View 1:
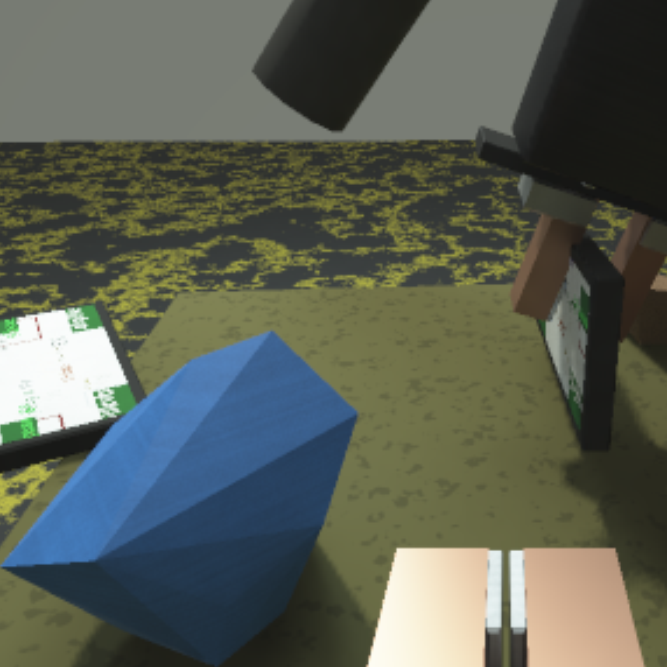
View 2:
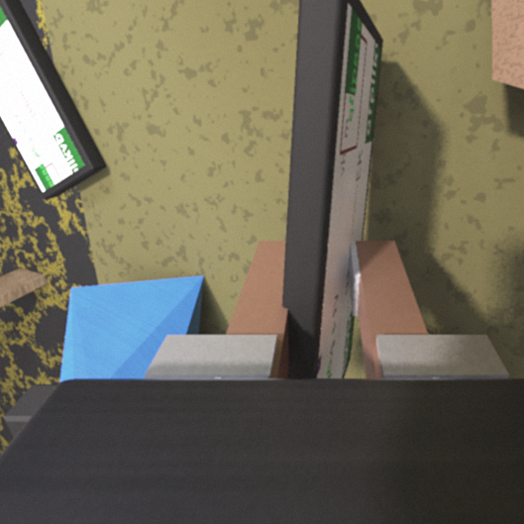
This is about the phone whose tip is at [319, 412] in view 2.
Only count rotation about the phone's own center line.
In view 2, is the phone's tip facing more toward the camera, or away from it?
away
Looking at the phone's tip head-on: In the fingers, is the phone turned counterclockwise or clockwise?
counterclockwise
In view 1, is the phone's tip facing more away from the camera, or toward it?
toward
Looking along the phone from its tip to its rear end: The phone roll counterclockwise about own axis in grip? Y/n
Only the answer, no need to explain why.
yes
